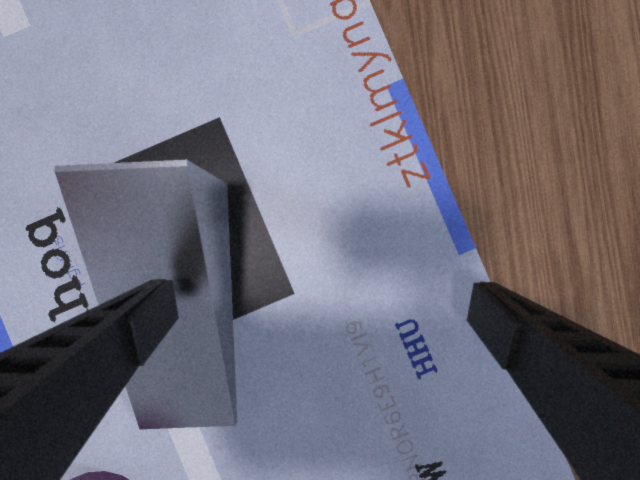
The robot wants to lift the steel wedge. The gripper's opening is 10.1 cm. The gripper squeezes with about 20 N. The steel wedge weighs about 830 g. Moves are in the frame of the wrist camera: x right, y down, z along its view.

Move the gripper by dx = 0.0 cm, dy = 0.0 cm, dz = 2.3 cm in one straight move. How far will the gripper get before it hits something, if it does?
About 0.9 cm
